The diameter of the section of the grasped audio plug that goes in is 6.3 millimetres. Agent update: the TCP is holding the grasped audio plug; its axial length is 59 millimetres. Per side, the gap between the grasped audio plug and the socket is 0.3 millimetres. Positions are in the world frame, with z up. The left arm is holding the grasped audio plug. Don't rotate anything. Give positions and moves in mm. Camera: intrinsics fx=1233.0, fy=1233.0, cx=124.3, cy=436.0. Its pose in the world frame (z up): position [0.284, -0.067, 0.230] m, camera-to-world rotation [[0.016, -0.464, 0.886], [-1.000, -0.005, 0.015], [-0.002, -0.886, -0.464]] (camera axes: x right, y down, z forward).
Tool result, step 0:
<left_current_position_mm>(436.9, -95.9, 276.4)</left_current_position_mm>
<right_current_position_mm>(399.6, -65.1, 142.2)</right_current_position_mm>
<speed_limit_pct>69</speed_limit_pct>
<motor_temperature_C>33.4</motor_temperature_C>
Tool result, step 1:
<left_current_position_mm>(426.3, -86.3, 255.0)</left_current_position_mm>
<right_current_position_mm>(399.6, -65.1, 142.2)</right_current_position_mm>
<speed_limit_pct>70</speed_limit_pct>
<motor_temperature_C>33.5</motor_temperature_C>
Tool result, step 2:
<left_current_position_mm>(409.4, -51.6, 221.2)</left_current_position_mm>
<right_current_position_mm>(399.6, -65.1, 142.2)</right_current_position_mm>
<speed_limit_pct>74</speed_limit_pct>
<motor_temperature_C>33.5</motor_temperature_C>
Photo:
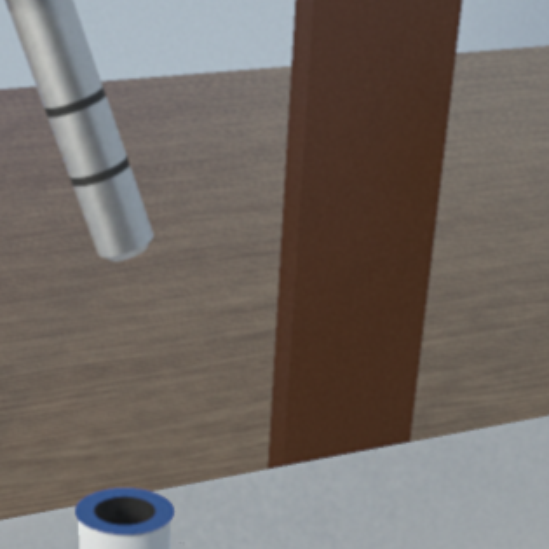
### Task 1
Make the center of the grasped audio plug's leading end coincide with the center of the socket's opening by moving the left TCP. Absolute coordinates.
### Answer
(400.6, -51.3, 194.0)
